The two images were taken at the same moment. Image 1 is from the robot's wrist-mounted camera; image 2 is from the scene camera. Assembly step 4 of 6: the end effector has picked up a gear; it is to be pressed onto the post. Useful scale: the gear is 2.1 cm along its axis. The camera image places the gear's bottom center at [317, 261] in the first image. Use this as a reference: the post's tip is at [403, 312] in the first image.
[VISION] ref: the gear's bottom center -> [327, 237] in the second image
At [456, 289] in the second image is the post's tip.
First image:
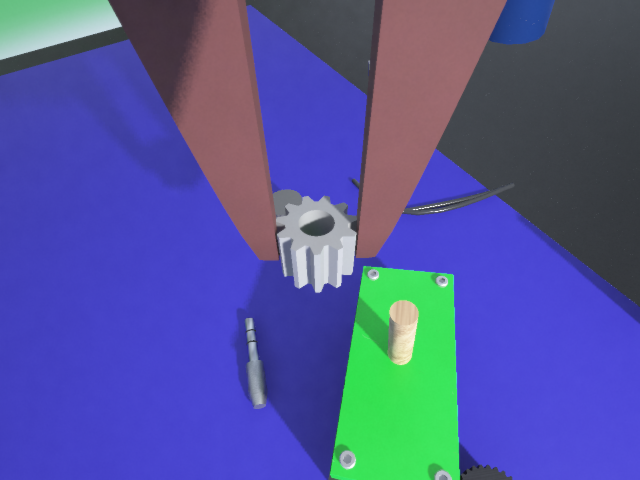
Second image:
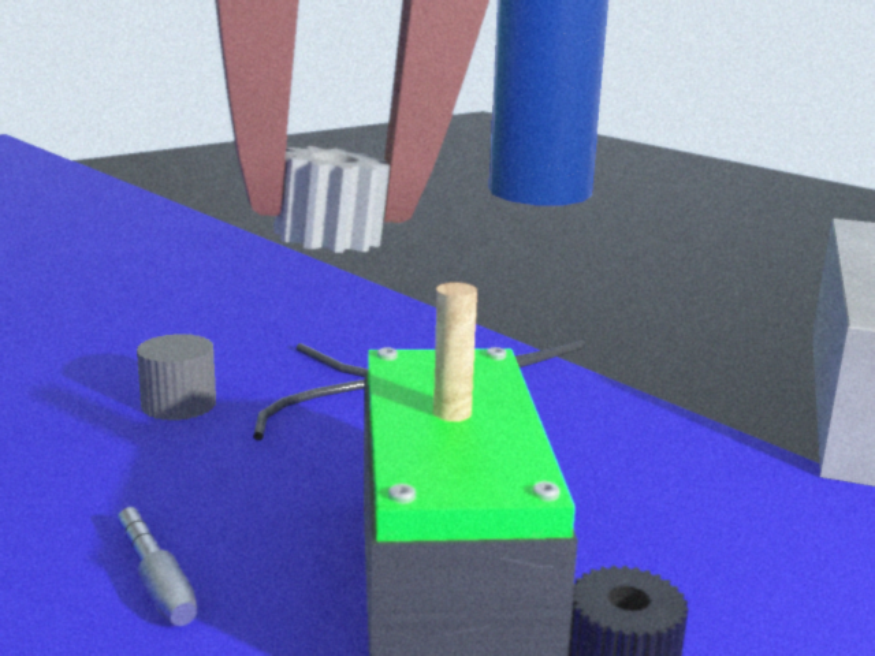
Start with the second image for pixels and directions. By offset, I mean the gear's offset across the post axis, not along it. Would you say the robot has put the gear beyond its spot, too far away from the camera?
Yes

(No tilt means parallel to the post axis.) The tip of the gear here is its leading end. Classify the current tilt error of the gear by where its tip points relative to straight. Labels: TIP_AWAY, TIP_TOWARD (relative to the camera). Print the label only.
TIP_TOWARD

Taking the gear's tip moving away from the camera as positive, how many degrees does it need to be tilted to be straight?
2°

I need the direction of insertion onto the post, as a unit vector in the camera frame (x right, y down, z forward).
[-0.03, 0.93, 0.36]

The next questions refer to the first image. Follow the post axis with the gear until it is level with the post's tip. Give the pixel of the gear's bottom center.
[320, 277]

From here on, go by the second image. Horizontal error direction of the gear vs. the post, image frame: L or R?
L

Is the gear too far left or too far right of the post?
left

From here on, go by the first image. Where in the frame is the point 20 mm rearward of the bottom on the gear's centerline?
[316, 223]

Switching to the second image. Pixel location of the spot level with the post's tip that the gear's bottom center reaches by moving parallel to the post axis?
[327, 274]

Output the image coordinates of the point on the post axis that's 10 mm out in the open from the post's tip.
[458, 251]

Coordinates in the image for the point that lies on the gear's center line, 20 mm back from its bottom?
[335, 159]

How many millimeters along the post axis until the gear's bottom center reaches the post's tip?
10.1 mm
